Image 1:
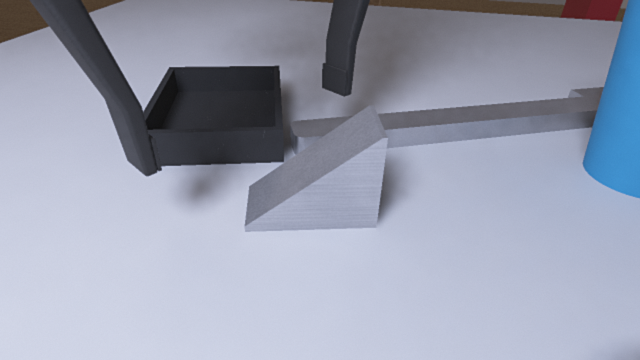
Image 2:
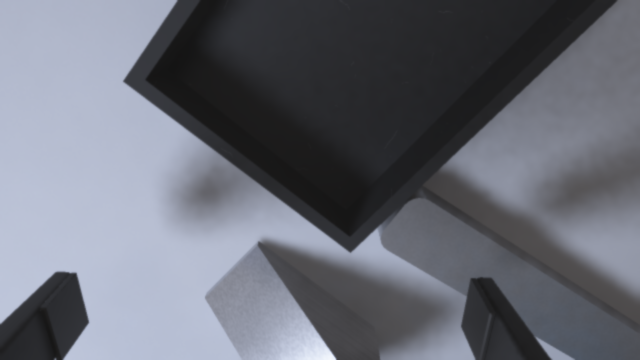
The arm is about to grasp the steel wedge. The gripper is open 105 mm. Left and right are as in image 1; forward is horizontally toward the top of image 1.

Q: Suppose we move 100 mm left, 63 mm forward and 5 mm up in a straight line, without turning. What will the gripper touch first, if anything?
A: Nothing
